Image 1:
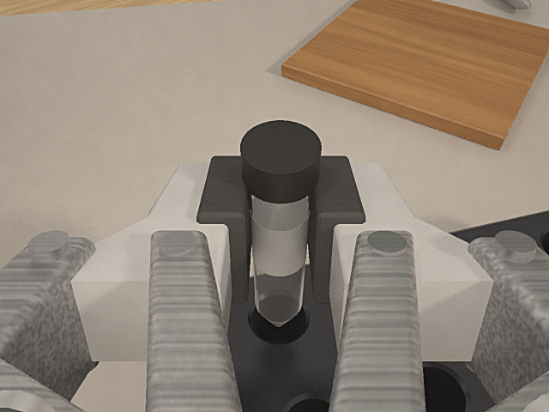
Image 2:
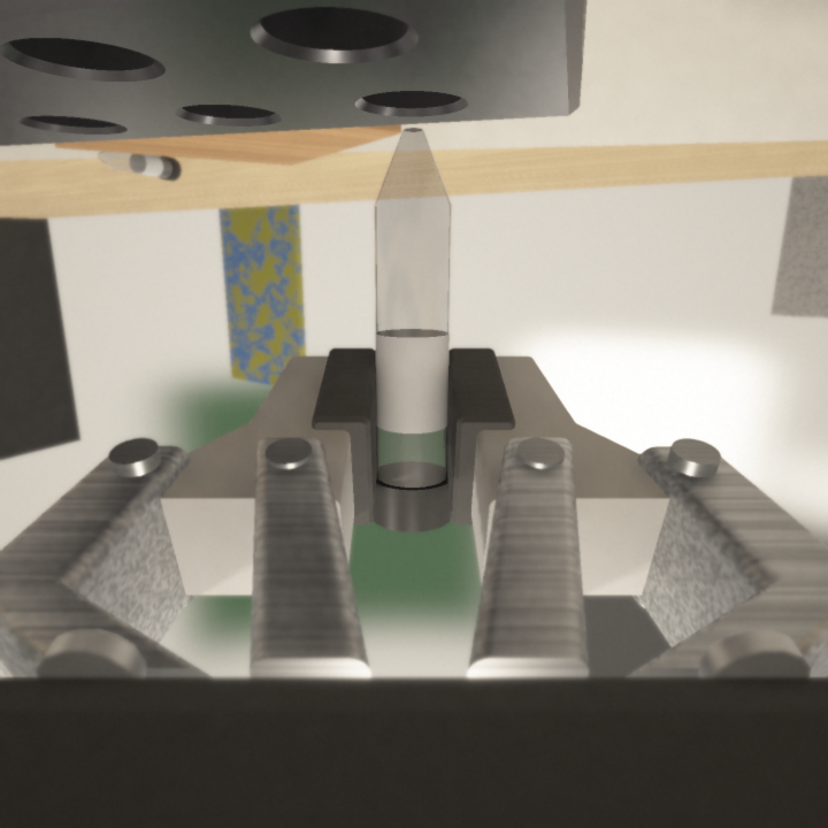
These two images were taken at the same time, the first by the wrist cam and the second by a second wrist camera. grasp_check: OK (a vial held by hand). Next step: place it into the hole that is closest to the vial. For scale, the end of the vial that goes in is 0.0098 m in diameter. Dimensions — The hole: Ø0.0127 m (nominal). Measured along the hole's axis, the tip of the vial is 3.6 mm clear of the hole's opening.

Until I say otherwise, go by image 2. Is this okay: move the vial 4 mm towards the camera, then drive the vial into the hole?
No. That move goes the wrong way. Shift the vial 4 mm away from the camera. Then push it straight in.
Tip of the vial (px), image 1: (278, 321)
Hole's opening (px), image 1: (278, 315)
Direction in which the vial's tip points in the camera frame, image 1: [0.00, 0.67, 0.74]
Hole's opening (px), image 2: (411, 105)
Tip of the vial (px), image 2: (413, 129)
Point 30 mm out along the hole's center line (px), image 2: (411, 339)
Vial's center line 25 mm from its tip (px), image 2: (412, 332)
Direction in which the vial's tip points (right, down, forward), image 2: [0.00, -0.97, -0.24]
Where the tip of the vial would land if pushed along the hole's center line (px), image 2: (413, 98)
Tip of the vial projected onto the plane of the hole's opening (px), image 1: (278, 330)
